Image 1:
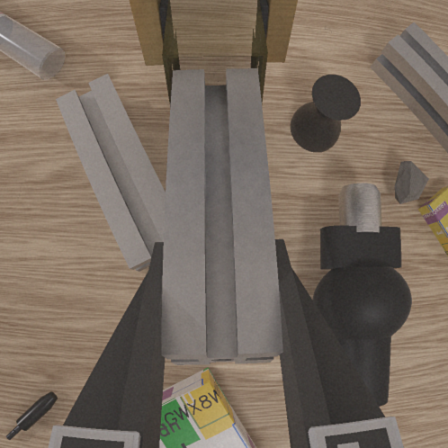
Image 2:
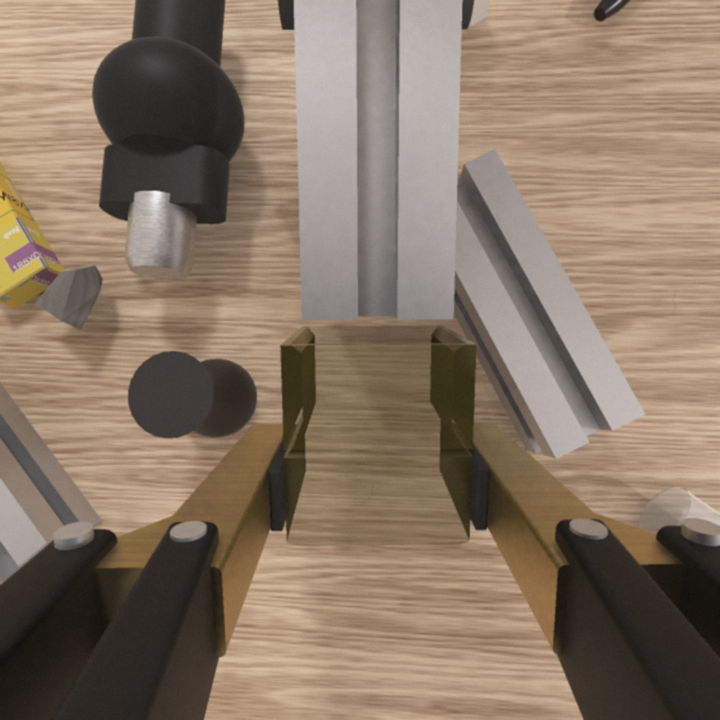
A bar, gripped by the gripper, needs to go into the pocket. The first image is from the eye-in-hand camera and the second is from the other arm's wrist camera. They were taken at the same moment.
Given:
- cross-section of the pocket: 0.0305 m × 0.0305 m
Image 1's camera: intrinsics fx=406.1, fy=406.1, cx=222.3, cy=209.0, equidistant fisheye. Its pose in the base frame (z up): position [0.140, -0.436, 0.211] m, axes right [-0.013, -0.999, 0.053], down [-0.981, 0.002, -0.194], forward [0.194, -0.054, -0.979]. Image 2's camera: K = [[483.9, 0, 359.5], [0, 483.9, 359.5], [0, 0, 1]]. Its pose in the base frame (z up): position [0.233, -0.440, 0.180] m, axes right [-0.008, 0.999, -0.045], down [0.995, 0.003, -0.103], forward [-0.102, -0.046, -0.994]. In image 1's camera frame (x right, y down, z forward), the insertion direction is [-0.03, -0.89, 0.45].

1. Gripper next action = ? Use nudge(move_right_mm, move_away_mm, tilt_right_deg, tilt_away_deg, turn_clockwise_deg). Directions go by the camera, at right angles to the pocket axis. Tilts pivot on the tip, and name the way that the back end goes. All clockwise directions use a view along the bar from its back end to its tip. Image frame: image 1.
nudge(0.0, 0.0, 0, 0, 0)
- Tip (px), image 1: (215, 97)
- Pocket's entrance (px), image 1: (215, 88)
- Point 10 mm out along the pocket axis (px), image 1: (216, 108)
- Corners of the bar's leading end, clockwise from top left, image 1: (173, 70), (257, 68), (252, 121), (180, 122)
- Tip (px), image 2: (375, 314)
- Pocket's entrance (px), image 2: (375, 333)
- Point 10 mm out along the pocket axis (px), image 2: (375, 289)
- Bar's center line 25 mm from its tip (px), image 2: (375, 200)
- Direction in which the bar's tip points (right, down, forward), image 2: [0.00, 0.99, 0.17]
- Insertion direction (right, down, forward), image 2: [0.00, 0.99, 0.17]
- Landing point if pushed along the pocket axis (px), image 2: (375, 333)
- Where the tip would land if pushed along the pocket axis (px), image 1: (215, 88)
